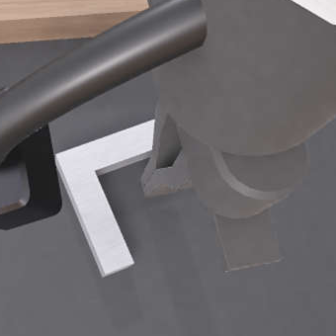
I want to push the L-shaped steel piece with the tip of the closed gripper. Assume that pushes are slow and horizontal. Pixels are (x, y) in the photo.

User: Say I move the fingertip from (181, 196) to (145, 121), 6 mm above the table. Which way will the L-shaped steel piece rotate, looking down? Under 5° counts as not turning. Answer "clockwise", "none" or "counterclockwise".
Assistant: counterclockwise

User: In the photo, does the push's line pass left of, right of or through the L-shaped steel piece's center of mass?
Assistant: Right of it

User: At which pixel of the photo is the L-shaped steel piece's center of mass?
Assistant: (123, 172)
